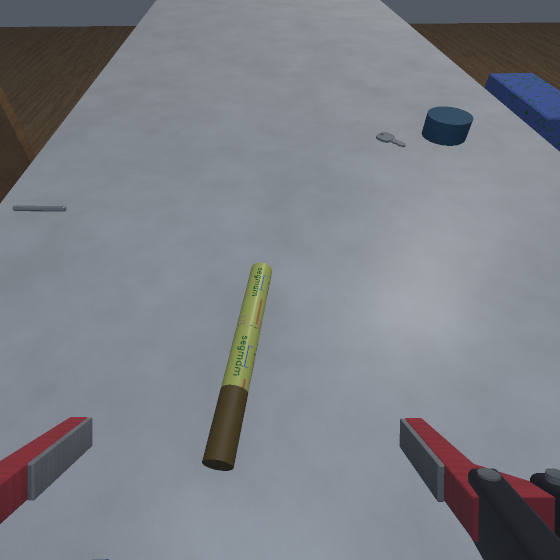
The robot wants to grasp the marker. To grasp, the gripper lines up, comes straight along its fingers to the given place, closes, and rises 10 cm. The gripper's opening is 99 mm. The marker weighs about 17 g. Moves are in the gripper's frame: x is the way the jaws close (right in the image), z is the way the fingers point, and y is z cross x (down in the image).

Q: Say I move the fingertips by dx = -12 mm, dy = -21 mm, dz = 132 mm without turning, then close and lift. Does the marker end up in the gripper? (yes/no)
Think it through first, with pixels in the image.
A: Open fingertips: (172, 316) and (319, 317)
Their height above the table: 8 mm
Way in: clear.
The fingers overlap it by 15 mm from their tips.
Width at the pads: 15 mm
Once gripped, the pads press on it about 5° from head-on.
Weight: about 17 g
Center of mass: (244, 348)
The pads can hold that.
Answer: yes
